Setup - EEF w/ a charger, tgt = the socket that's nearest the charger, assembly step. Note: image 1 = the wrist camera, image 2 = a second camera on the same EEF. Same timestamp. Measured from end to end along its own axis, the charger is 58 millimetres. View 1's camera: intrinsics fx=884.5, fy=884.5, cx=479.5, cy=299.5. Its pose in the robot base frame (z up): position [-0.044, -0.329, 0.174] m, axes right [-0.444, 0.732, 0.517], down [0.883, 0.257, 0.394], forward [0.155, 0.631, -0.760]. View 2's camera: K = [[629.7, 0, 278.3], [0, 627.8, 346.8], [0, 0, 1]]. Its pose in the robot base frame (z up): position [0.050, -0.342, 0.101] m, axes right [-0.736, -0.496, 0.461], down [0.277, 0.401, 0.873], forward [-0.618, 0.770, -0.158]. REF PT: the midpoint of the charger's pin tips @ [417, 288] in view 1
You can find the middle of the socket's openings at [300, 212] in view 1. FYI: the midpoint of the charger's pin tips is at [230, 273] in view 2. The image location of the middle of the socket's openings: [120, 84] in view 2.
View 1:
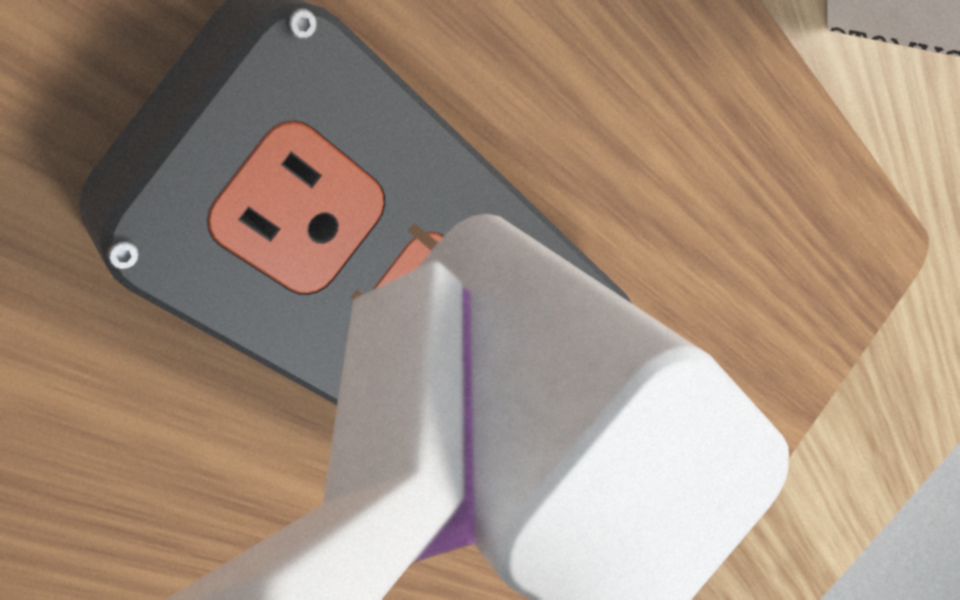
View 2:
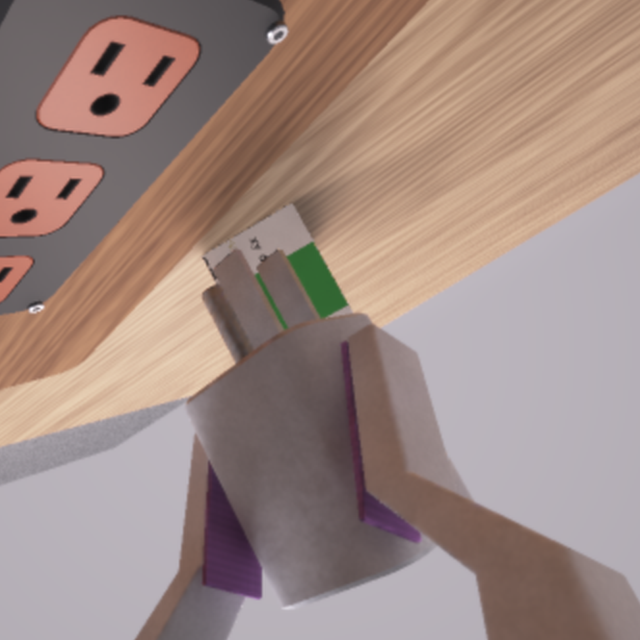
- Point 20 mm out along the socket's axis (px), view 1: [343, 249]
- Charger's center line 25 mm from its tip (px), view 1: [499, 364]
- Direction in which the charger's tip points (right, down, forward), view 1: [-0.48, -0.40, 0.78]
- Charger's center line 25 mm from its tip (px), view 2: [292, 389]
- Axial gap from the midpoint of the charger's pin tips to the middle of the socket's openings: 43.6 mm
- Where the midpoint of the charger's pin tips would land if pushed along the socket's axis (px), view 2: [132, 86]
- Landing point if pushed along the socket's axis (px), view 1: [310, 199]
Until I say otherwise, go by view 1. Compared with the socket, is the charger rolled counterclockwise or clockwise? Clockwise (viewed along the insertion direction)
Clockwise
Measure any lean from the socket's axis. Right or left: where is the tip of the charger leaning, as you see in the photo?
right
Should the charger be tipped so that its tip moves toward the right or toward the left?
Its tip should move toward the left.
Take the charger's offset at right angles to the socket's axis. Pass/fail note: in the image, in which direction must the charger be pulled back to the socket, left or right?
Left
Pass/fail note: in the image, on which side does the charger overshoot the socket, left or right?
Right
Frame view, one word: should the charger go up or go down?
down
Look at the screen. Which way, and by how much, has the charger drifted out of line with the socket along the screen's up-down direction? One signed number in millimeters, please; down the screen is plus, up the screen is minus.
-2.1 mm
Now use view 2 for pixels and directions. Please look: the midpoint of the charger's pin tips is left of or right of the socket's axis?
Right
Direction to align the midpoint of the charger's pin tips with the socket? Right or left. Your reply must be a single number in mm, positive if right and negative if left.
-1.8
